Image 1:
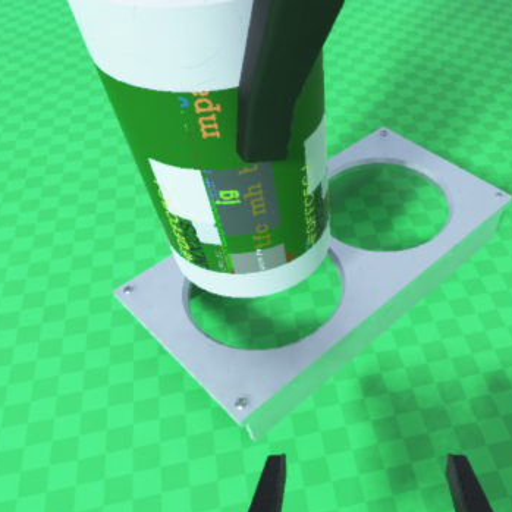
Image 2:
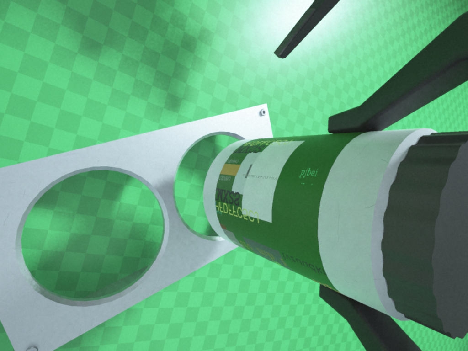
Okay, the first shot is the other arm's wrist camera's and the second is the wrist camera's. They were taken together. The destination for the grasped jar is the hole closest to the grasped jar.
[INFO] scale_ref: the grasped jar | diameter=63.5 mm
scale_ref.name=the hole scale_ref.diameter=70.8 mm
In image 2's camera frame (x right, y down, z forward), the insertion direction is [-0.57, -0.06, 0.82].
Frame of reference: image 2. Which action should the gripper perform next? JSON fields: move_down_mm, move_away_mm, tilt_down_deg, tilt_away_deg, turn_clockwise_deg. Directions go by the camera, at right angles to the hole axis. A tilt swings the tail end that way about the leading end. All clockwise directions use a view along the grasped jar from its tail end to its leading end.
{"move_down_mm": -0.6, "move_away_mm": -0.7, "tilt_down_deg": 0, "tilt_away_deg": 0, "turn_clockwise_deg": 0}
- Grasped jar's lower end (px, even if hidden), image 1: [253, 241]
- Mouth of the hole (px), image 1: [264, 283]
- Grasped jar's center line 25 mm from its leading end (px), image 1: [243, 191]
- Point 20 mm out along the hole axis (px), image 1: [257, 251]
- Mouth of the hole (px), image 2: [224, 186]
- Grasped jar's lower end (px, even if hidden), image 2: [247, 191]
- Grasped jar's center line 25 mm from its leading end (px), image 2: [275, 196]
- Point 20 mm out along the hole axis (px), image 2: [241, 189]
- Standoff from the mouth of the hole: 25.1 mm
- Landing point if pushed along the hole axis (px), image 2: [225, 187]
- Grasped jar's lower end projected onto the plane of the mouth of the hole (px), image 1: [262, 282]
